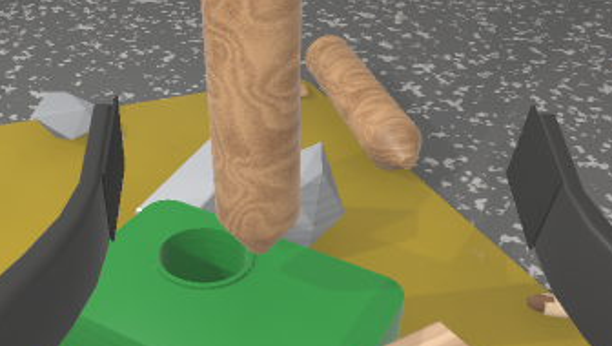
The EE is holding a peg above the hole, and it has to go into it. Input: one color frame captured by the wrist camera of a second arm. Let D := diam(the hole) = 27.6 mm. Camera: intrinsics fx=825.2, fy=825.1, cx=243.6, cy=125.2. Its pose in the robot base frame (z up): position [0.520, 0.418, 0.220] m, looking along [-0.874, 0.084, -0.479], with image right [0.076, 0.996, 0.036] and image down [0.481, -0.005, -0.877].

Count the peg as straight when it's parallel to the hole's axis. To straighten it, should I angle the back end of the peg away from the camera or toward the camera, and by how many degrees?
Away from the camera, 5 degrees
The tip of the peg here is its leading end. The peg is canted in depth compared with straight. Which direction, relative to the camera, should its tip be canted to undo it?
Toward the camera
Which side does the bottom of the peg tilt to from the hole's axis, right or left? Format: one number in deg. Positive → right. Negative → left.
4
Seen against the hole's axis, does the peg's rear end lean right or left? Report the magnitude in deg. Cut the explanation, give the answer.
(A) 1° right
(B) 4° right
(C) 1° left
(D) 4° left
D
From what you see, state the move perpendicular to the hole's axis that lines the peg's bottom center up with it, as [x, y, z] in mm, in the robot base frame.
[-8.1, -16.2, 0.0]
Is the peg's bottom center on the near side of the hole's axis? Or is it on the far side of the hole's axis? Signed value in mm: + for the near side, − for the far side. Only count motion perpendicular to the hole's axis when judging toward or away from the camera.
6.8
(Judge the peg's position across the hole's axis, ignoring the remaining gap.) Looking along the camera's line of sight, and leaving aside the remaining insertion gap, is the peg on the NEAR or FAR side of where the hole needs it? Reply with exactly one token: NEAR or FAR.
NEAR
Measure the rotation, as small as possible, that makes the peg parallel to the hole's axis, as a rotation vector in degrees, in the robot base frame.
[-4, -5, 0]
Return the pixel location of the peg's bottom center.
(259, 247)
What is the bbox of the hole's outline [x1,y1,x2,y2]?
[158, 228, 247, 282]
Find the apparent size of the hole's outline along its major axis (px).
89
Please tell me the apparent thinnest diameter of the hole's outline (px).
55
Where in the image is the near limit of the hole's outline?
(201, 282)
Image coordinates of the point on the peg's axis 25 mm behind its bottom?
(256, 181)
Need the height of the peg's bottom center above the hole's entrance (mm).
8.4
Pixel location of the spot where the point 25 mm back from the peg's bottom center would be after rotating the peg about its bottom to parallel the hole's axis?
(263, 176)
